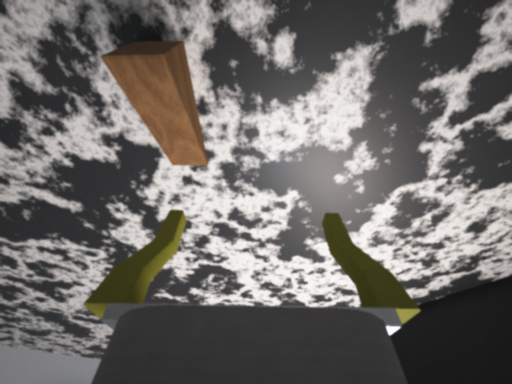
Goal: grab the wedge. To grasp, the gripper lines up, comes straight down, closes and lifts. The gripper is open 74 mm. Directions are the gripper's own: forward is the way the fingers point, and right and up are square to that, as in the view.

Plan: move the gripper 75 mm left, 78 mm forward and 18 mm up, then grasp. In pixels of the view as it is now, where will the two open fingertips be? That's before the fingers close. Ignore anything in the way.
(104, 117) and (205, 119)

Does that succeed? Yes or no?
No
